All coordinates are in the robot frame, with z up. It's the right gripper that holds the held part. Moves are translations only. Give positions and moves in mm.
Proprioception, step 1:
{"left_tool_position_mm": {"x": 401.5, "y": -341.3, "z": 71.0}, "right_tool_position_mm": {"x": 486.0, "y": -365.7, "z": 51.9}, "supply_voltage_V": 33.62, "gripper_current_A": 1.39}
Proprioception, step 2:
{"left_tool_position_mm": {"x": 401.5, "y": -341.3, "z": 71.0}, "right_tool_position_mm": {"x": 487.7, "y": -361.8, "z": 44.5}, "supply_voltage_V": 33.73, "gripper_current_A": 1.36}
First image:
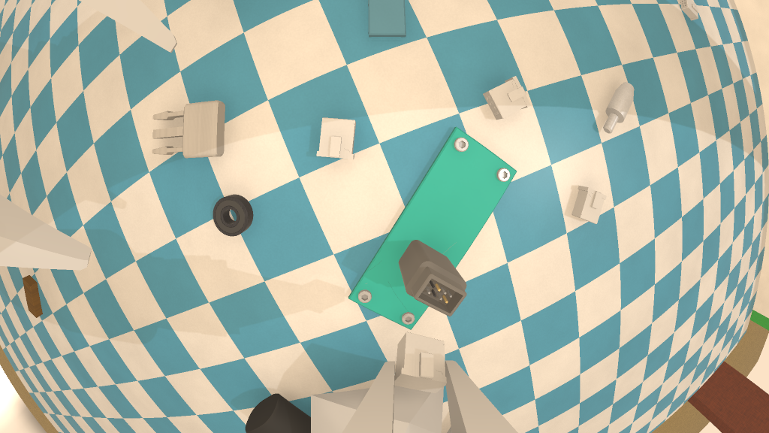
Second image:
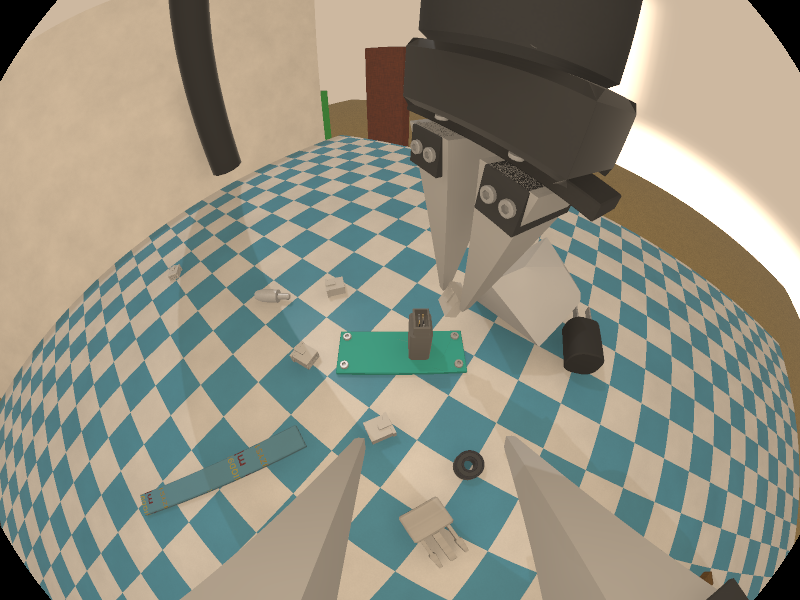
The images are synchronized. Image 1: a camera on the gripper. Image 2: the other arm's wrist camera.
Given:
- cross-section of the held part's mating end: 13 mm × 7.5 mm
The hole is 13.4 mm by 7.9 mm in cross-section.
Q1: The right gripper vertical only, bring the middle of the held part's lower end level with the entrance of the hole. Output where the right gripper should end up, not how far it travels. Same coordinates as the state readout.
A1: {"x": 487.7, "y": -361.8, "z": 35.9}
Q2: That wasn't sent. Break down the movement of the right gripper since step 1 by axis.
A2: {"x": 1.7, "y": 3.9, "z": -7.4}
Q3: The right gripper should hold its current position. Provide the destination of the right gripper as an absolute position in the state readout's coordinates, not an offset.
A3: {"x": 487.7, "y": -361.8, "z": 44.5}
